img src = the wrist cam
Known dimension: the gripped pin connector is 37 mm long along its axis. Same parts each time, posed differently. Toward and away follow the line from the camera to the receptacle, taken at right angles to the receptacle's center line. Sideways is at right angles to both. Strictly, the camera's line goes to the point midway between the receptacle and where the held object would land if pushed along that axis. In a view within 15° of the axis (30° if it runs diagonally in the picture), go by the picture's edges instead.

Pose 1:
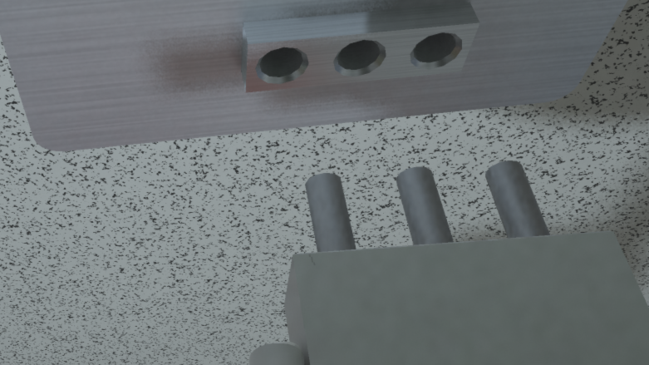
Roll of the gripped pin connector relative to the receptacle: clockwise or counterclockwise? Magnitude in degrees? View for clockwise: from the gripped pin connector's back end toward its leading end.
0°
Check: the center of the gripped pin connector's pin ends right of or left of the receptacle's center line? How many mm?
2 mm right
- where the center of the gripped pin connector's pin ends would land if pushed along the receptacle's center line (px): (368, 48)
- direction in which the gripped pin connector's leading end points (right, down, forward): [-0.08, -0.79, 0.61]

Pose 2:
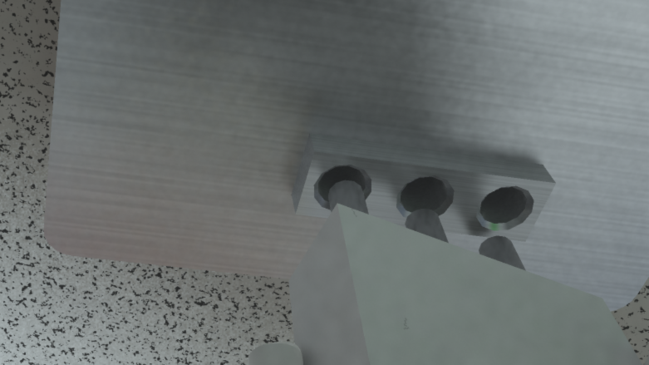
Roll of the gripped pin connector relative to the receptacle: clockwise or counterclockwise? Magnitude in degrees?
12° clockwise
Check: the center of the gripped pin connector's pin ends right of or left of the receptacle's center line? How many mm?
2 mm left
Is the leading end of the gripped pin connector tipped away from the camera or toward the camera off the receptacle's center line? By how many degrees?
3° away
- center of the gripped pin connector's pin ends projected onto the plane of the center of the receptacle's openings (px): (418, 212)
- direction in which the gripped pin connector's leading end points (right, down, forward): [0.02, -0.51, 0.86]

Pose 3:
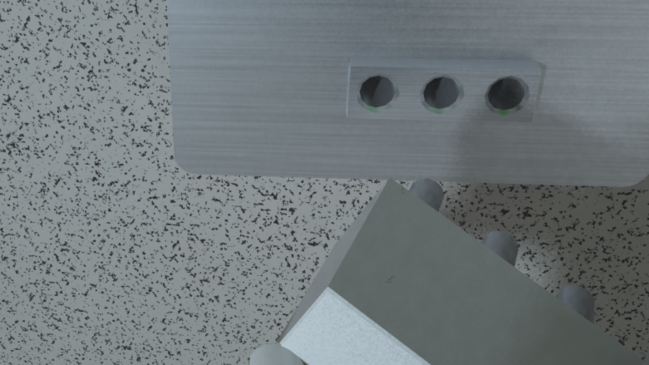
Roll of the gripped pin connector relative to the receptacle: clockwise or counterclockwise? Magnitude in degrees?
28° clockwise
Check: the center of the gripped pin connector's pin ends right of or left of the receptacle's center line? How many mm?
1 mm left
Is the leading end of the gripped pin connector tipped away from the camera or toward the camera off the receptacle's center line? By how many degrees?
11° away
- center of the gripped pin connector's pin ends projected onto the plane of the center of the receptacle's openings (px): (440, 107)
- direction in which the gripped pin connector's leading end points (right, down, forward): [0.44, -0.38, 0.81]

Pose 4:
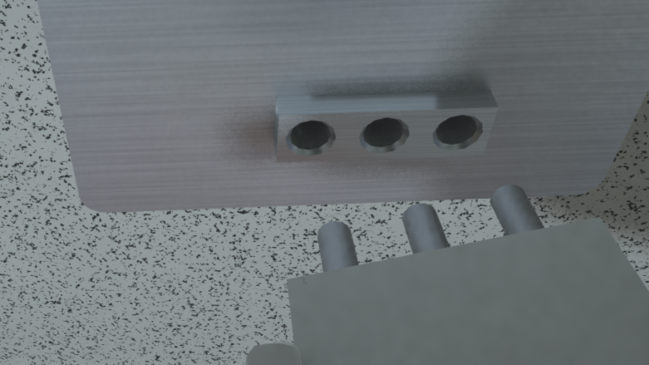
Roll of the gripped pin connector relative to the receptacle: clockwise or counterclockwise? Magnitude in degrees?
14° counterclockwise
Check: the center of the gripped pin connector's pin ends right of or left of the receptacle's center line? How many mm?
2 mm right
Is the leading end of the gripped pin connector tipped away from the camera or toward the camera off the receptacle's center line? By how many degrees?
10° away
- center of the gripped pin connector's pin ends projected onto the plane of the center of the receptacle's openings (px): (389, 116)
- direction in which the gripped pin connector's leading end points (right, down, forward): [0.00, -0.54, 0.84]

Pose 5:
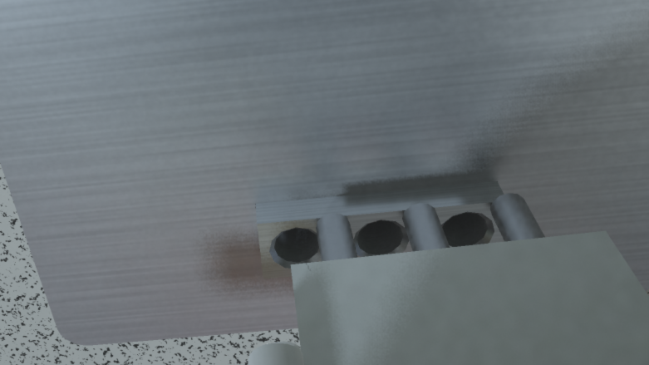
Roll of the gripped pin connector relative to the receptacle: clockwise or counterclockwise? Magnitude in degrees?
2° counterclockwise
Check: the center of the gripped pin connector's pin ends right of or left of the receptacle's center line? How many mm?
6 mm right
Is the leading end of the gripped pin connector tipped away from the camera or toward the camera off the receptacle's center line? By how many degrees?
0°
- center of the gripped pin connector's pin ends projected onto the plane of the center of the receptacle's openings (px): (417, 211)
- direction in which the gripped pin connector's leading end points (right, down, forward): [0.00, -0.54, 0.84]

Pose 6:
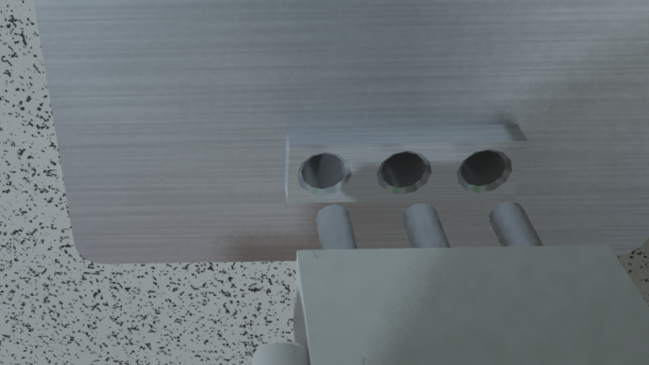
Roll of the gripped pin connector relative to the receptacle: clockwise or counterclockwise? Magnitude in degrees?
0°
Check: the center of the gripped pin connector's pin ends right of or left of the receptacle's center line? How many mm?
0 mm
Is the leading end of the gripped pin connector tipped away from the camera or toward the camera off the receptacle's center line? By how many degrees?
0°
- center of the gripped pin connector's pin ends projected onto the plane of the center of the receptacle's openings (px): (404, 172)
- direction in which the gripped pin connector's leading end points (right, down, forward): [0.00, -0.54, 0.84]

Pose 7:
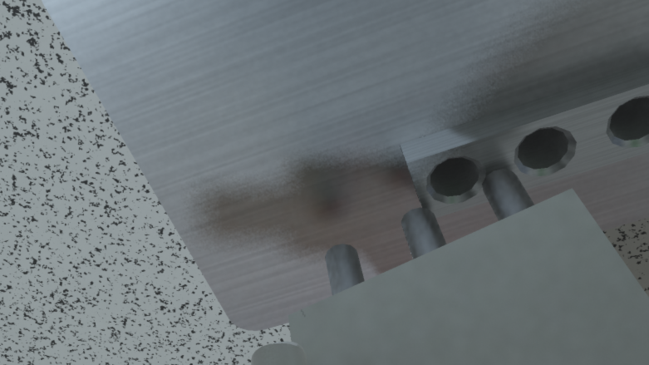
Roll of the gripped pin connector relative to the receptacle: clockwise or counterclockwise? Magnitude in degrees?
9° counterclockwise
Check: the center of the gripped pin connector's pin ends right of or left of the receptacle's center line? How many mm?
19 mm left
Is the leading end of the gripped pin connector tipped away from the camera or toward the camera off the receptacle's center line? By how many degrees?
1° away
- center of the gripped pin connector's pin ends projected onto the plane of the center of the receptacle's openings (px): (416, 215)
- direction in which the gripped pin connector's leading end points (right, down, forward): [-0.01, -0.52, 0.86]

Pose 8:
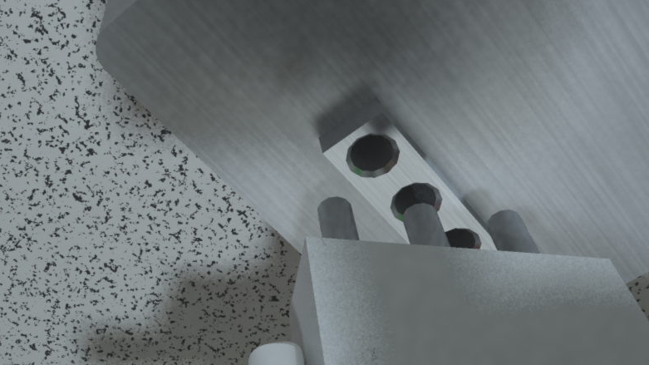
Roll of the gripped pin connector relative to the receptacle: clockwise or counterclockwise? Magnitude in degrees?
44° counterclockwise
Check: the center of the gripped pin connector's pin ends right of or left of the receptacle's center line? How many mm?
0 mm
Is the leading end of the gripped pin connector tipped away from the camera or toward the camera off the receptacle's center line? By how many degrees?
2° toward
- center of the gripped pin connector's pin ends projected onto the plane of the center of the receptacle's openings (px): (399, 167)
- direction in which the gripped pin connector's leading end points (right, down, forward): [0.00, -0.54, 0.84]
